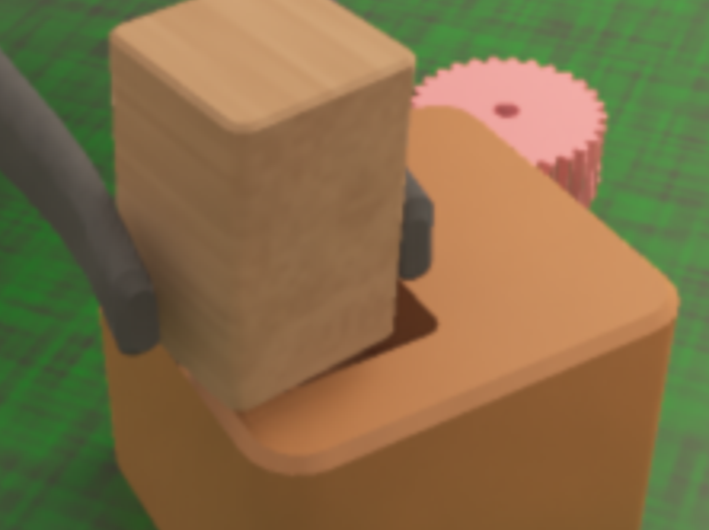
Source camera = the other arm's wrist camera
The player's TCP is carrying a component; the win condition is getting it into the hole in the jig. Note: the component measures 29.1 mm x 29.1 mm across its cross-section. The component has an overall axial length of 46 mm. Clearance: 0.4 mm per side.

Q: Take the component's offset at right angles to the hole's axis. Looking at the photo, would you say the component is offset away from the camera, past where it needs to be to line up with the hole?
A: No
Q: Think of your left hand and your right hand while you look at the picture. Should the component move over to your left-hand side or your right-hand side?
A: It should move over to the right-hand side.
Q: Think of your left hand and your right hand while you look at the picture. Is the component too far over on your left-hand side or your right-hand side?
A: It's too far over on the left-hand side.
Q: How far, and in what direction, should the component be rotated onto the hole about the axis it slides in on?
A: 9 degrees clockwise
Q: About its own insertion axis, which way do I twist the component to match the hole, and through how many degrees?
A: Clockwise, through 9 degrees.
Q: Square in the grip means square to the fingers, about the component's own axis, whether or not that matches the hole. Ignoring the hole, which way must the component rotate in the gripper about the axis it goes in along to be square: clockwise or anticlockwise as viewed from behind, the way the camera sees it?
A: clockwise
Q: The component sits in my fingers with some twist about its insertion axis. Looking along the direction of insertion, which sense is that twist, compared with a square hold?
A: Counterclockwise
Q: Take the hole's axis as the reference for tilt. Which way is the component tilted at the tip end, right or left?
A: Left
